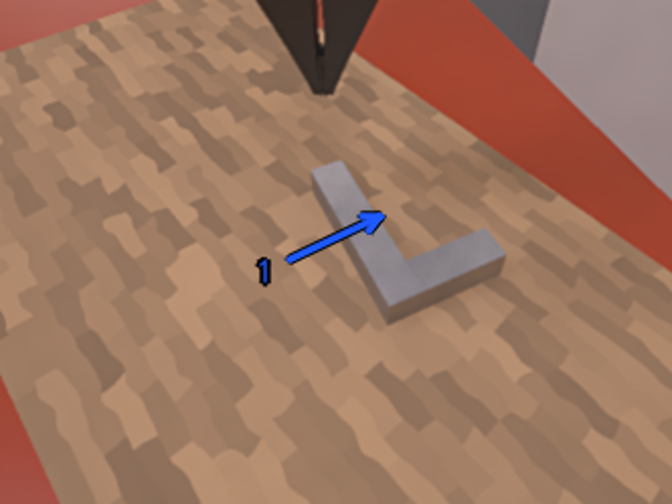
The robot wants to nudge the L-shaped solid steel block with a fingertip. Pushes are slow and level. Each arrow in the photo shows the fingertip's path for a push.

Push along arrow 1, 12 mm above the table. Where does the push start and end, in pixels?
From (289, 259) to (380, 216)

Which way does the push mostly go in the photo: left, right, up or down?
right

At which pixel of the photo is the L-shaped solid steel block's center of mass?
(392, 246)

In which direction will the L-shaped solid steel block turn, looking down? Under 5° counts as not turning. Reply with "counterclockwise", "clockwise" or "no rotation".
clockwise
